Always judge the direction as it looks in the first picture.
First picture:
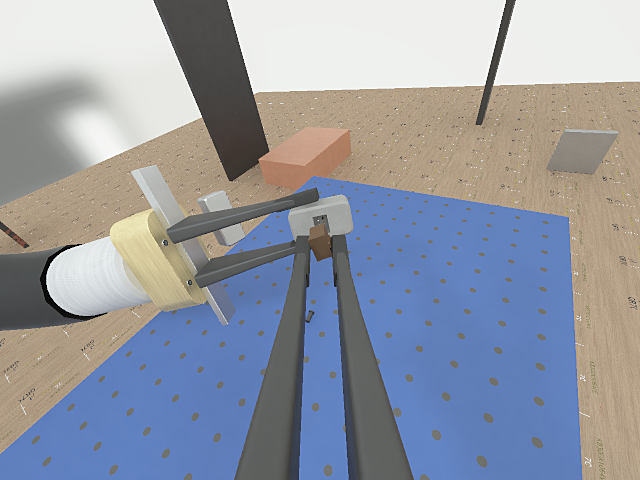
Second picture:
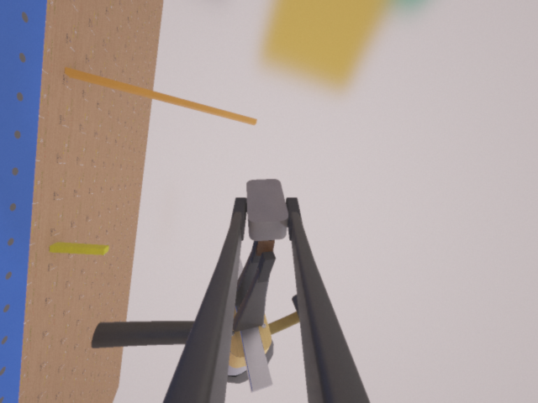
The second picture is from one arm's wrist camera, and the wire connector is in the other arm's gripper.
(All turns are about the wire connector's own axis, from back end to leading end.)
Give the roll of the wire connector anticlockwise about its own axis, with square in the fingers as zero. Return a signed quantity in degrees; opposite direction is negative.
20
